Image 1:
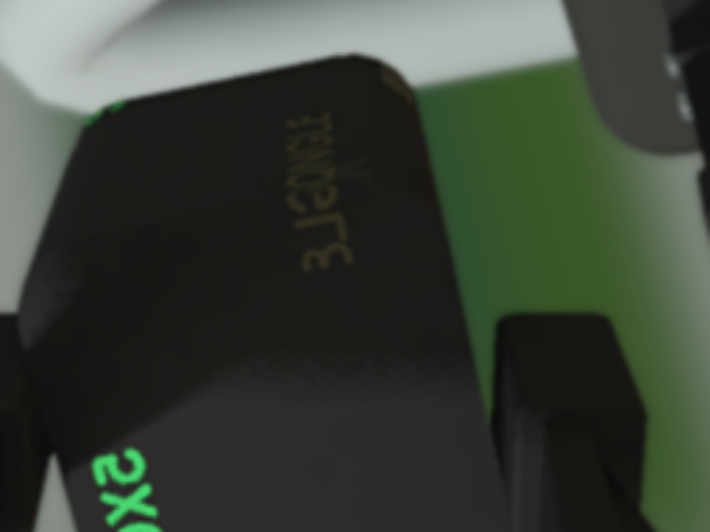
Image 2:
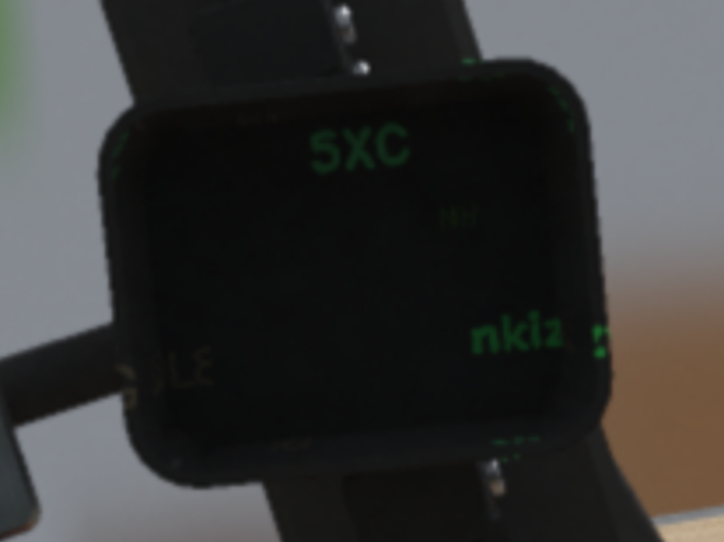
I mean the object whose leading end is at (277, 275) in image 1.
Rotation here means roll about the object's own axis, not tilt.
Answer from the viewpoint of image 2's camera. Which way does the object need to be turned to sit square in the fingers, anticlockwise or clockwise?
anticlockwise

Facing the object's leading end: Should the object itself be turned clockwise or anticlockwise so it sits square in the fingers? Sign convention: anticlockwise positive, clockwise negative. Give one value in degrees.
13

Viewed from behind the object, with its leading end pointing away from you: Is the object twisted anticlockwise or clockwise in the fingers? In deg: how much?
anticlockwise, 13 deg

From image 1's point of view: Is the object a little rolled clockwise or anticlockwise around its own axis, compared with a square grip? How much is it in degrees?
anticlockwise, 13 deg
